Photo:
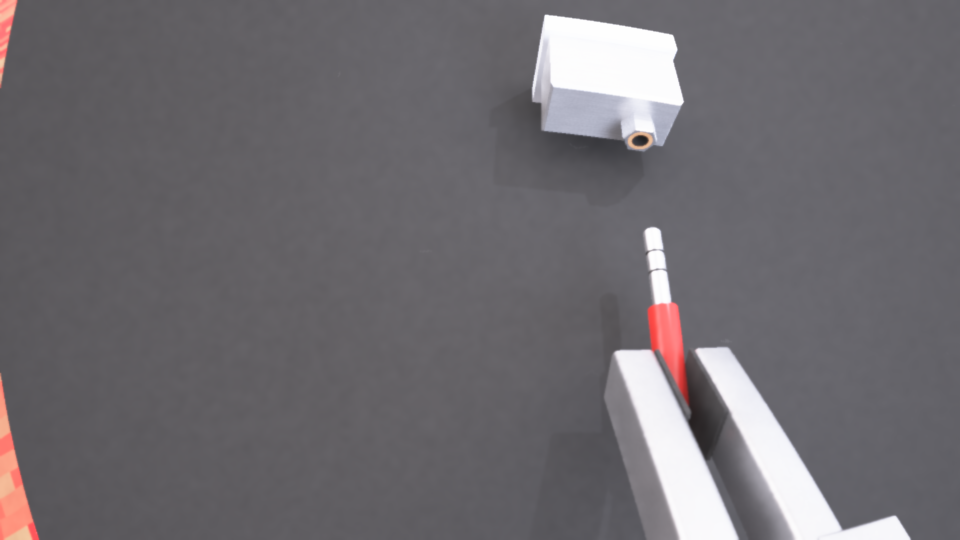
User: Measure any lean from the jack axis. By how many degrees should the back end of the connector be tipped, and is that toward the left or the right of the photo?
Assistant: 3°, toward the left.
